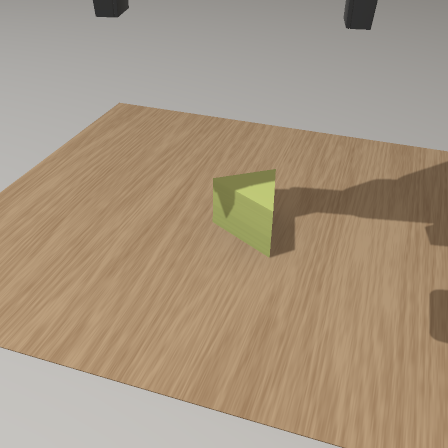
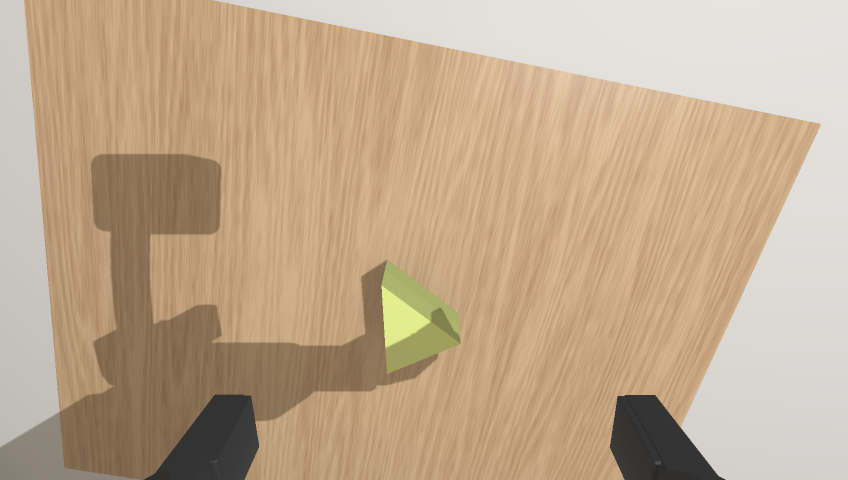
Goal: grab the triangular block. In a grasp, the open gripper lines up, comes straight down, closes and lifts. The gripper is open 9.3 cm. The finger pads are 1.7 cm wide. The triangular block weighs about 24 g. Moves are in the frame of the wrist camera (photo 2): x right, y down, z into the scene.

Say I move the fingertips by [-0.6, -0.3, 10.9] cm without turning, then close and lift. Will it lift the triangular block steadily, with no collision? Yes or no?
Yes
